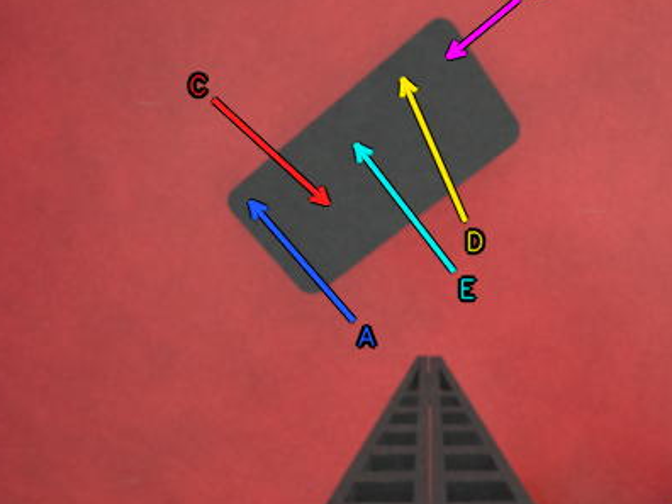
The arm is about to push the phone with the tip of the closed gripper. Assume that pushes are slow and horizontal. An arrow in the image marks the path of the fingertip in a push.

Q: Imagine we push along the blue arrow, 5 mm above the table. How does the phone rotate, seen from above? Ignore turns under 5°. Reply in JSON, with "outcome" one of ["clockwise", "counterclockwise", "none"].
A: {"outcome": "clockwise"}
